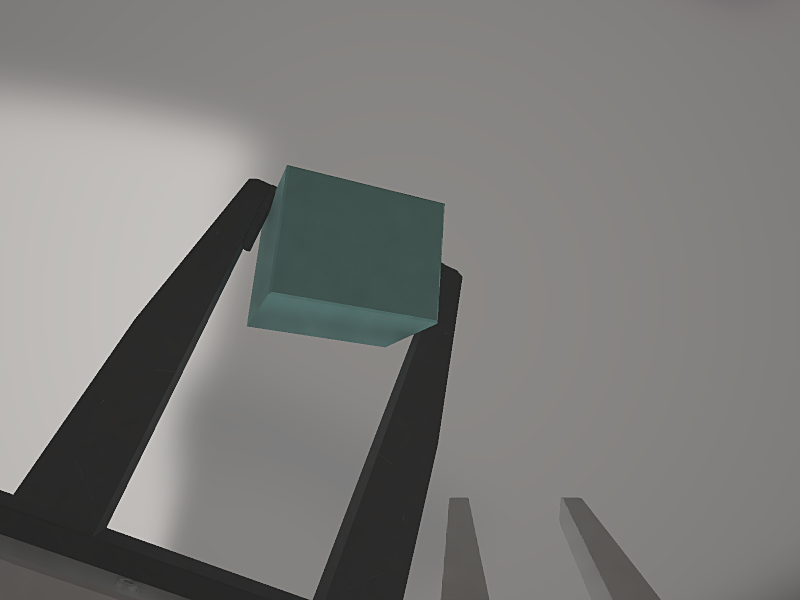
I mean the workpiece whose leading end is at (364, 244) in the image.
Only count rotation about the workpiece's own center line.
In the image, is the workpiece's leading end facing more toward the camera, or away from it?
toward
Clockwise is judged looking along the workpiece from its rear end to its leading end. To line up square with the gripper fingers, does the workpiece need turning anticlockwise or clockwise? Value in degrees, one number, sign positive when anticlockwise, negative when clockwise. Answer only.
16
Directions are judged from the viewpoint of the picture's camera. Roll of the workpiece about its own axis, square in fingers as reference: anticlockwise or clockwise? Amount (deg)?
16° anticlockwise
